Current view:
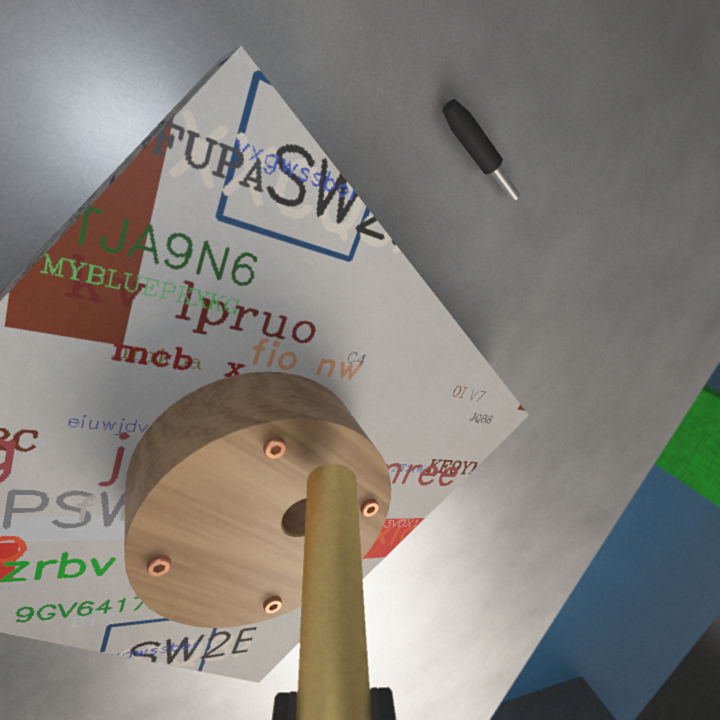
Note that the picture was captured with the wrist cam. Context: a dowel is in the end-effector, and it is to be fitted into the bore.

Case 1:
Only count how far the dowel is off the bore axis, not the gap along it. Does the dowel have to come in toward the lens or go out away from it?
out
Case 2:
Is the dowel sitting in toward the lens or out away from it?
in
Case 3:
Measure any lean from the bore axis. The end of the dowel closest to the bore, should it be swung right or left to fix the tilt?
It should be swung left.
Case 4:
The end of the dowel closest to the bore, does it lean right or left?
It leans right.
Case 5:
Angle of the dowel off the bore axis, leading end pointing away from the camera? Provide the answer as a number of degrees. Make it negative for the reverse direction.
-1
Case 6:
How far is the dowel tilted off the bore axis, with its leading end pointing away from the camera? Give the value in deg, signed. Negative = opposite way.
-1
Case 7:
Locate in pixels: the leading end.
(332, 480)
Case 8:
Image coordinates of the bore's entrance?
(305, 517)
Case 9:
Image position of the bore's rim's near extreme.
(297, 502)
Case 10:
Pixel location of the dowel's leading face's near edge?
(324, 464)
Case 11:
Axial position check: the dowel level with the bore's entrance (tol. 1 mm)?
No
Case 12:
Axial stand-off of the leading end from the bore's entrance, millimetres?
7 mm
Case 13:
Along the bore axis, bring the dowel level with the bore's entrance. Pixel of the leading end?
(322, 464)
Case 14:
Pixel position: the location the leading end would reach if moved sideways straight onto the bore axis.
(313, 535)
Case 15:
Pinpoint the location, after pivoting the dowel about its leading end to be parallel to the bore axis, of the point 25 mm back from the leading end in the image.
(371, 553)
